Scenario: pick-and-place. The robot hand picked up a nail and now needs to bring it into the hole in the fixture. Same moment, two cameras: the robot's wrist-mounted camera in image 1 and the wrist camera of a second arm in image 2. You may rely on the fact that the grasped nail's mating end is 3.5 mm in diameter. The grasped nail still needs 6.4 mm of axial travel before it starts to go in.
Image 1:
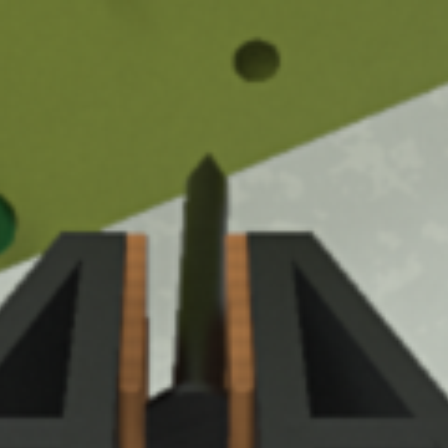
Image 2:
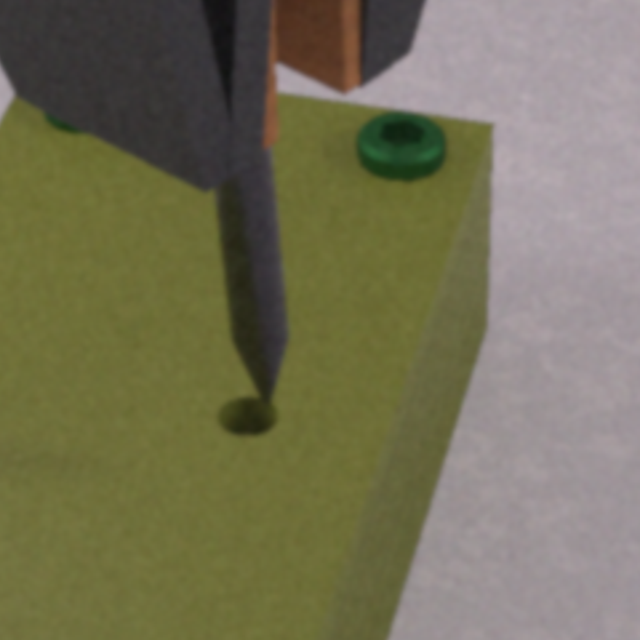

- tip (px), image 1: (208, 155)
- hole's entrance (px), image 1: (256, 61)
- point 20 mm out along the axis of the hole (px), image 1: (265, 187)
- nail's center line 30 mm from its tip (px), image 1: (198, 369)
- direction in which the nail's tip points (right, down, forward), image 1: [0.03, -0.55, 0.83]
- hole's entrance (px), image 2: (248, 416)
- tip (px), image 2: (267, 403)
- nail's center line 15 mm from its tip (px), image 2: (245, 197)
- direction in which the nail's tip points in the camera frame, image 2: [-0.01, 0.69, 0.72]
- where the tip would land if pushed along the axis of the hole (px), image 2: (270, 483)
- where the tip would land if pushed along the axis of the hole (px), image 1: (207, 117)

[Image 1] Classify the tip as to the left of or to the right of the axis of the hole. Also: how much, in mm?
left, 4 mm

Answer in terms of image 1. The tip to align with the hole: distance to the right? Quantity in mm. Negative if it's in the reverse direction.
4

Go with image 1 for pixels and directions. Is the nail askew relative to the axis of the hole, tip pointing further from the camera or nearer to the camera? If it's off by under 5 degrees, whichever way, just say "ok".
ok

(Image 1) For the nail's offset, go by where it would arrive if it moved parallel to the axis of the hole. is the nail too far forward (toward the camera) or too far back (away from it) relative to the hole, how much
too far back, 5 mm

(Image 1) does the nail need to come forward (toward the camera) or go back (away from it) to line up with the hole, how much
forward, 5 mm
